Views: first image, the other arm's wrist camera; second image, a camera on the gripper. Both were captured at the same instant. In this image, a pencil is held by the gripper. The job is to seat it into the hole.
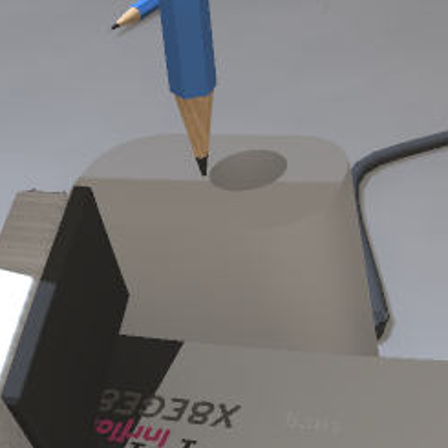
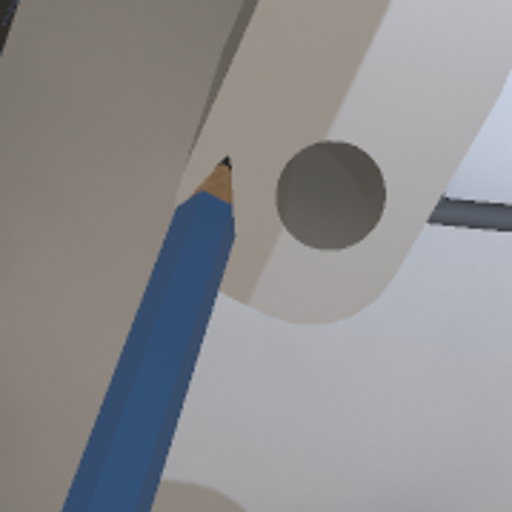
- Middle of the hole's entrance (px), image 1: x=248, y=169
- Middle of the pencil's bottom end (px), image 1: x=204, y=175
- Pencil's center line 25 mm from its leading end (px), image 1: x=186, y=28
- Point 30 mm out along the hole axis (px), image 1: x=215, y=6
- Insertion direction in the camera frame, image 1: [0.12, 0.91, 0.39]
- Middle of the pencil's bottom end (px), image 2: x=227, y=159
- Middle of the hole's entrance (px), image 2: x=330, y=197
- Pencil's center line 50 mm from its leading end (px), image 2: x=145, y=397
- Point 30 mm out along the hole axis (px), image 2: x=319, y=302
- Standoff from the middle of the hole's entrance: 7 mm
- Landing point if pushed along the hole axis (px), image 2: x=233, y=137
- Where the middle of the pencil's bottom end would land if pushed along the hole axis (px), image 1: x=213, y=214

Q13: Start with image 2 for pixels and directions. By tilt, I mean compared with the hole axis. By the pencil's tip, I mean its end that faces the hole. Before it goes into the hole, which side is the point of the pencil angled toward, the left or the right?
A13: It's angled toward the right.

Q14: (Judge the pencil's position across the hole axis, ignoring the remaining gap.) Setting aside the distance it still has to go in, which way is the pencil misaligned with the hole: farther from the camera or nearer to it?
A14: Nearer

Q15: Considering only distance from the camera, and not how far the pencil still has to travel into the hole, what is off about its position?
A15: It is too close to the camera

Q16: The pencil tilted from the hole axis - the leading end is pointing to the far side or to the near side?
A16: Near side

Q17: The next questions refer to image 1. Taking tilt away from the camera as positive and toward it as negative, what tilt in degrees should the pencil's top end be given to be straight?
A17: +3°
